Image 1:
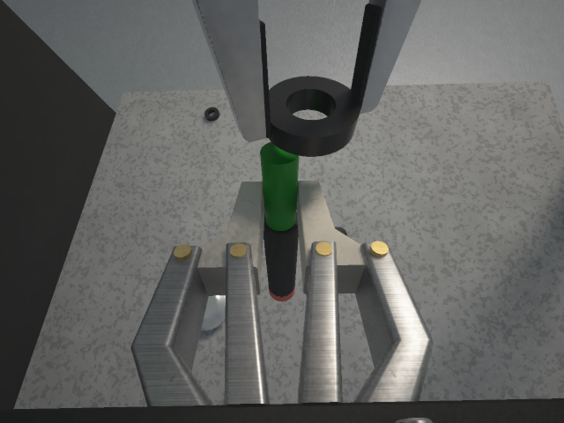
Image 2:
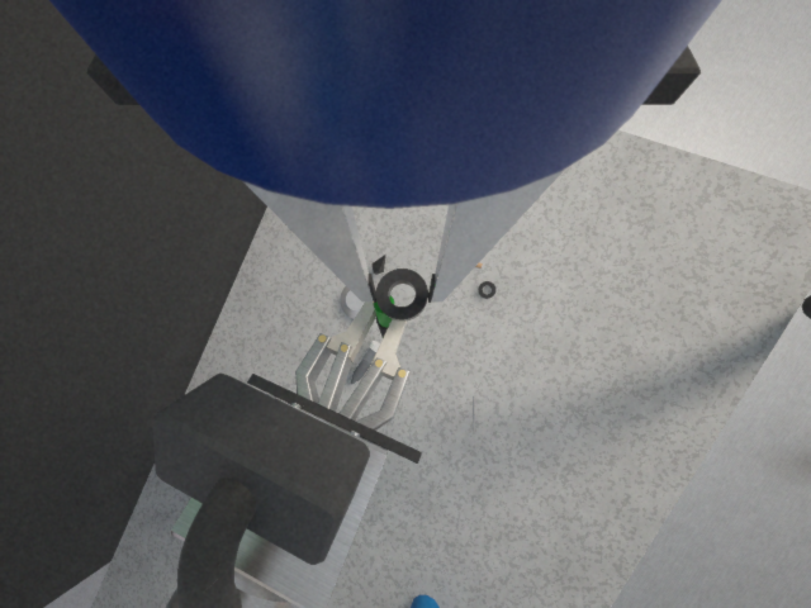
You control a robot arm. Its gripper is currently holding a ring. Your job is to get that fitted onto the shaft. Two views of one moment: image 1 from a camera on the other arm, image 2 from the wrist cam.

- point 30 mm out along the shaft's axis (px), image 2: (379, 284)
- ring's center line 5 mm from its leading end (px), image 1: (310, 111)
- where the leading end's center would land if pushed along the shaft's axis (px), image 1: (307, 140)
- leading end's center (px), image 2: (402, 296)
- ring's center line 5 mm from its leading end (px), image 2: (402, 294)
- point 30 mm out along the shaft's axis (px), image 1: (278, 51)

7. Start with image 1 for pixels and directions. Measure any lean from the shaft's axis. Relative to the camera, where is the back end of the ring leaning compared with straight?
Toward the camera

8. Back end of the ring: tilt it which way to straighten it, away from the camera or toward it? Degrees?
Away from the camera, 8°
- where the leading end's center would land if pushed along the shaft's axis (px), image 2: (402, 299)
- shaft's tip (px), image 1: (279, 151)
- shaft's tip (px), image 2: (383, 303)

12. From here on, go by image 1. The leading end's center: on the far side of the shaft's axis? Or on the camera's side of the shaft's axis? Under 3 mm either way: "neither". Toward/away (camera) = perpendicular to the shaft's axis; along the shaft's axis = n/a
far side

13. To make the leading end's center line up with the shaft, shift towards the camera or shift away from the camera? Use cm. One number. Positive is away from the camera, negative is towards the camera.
-0.71
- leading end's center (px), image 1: (308, 124)

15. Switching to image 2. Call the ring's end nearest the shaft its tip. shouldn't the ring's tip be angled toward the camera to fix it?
yes

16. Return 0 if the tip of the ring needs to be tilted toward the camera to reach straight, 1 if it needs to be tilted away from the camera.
0
